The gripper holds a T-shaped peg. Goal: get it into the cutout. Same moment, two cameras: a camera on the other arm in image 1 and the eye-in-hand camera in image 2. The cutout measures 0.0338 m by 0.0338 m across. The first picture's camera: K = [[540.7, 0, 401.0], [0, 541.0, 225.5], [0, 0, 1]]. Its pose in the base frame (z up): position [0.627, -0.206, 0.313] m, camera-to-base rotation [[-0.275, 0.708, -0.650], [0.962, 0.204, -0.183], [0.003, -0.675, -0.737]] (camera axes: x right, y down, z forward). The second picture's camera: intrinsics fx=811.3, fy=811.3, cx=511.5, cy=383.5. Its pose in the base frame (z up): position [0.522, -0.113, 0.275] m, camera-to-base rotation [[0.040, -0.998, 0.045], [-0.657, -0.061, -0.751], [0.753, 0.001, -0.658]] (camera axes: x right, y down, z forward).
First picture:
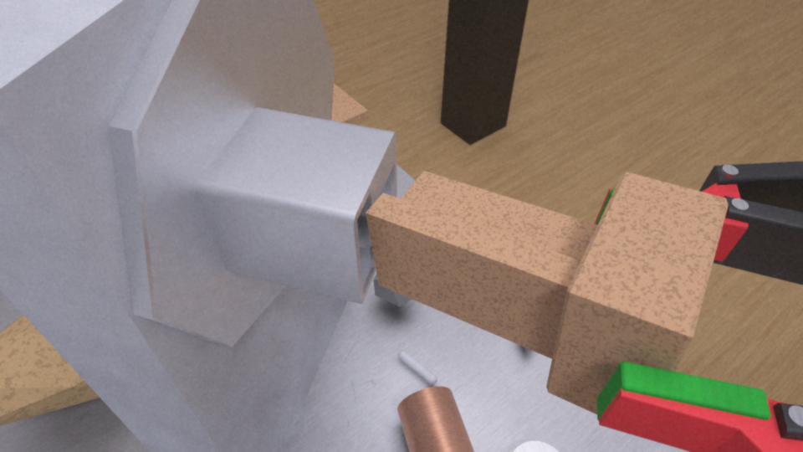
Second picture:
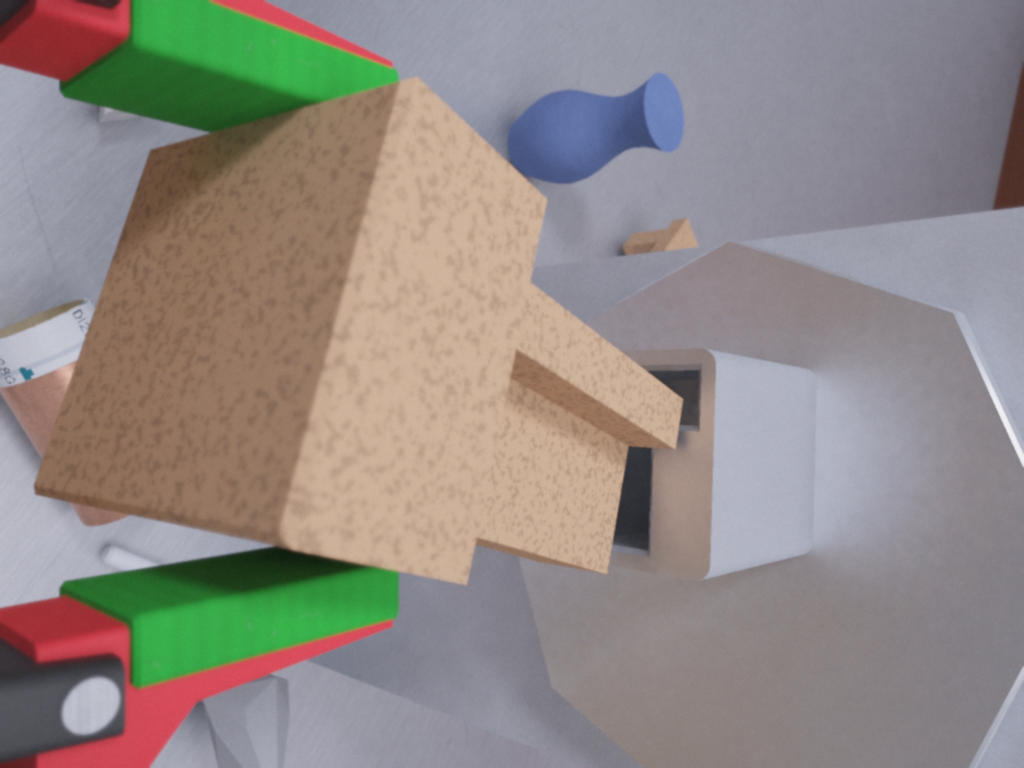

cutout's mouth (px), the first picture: (378, 219)
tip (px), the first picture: (400, 217)
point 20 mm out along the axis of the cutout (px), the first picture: (439, 231)
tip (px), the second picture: (588, 480)
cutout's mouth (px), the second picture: (615, 457)
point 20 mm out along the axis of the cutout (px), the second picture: (550, 458)
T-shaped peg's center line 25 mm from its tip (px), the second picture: (516, 446)
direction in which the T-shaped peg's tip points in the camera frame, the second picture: [0.55, 0.31, 0.77]
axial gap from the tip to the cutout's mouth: 5.9 mm
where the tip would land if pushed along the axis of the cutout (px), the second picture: (606, 479)
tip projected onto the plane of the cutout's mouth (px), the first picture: (382, 213)

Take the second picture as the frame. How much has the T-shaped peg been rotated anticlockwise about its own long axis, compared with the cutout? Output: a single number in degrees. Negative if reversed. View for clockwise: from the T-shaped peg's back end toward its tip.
0.0

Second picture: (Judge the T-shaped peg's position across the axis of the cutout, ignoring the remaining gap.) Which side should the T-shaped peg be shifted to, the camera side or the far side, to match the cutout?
The camera side, 2.3 mm.

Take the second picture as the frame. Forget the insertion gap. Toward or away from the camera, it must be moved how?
Toward the camera

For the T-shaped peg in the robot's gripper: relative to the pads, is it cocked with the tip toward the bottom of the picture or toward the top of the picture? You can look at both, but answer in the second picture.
down

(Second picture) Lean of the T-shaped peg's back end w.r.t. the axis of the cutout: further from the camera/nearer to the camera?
nearer

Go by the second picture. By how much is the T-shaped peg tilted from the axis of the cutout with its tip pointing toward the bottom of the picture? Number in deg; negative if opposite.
14.2
